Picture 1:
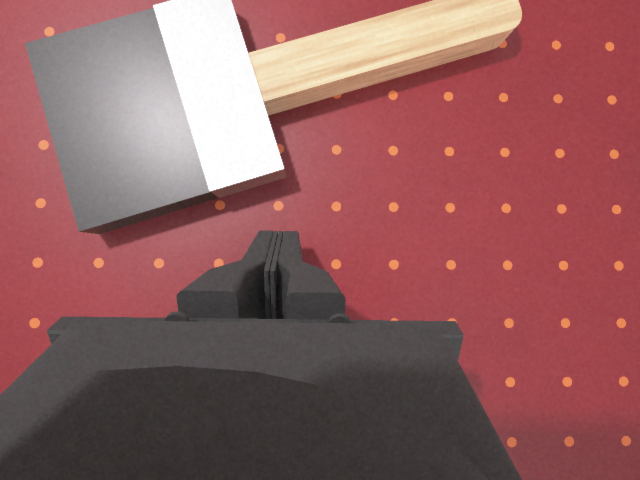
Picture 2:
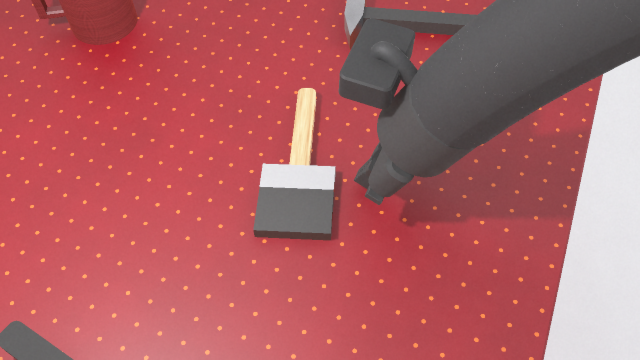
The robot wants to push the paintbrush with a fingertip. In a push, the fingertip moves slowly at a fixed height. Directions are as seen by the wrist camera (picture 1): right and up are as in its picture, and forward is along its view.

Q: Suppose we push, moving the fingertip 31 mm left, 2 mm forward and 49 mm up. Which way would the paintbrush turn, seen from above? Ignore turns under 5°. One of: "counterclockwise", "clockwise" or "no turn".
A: clockwise
